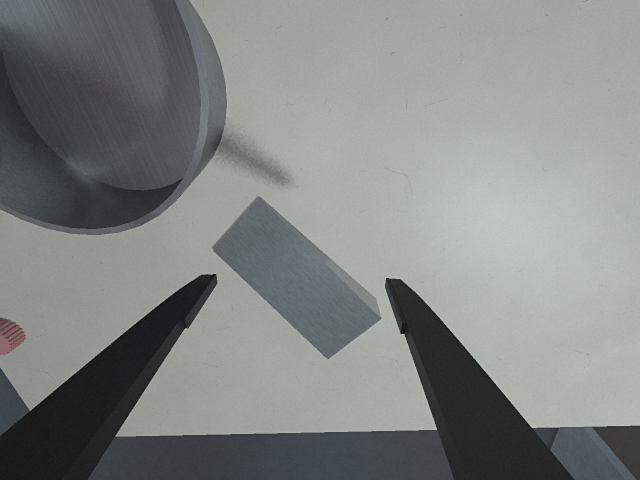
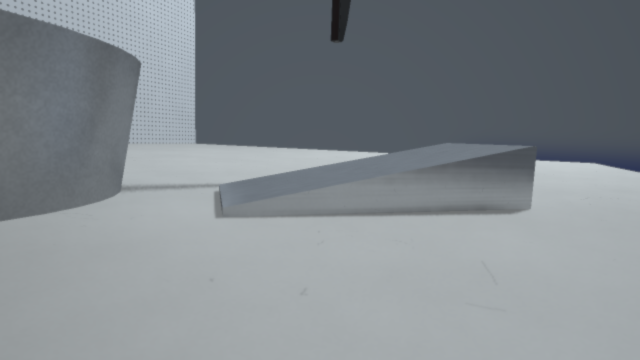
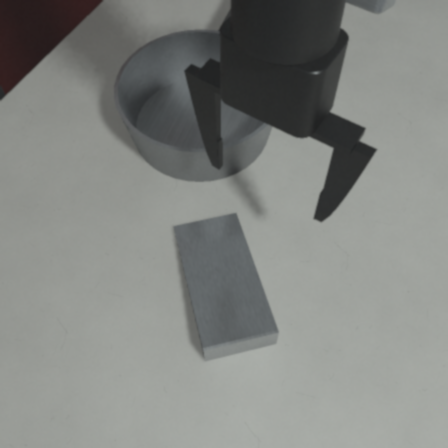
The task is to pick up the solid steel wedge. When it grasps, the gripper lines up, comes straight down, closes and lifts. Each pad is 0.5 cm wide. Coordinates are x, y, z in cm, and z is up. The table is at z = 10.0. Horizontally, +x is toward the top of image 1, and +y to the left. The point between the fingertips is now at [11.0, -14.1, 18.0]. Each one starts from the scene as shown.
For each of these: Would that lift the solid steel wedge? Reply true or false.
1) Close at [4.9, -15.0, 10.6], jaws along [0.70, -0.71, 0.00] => true
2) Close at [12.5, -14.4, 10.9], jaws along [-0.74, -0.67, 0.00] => false
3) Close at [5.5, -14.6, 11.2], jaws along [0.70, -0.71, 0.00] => true
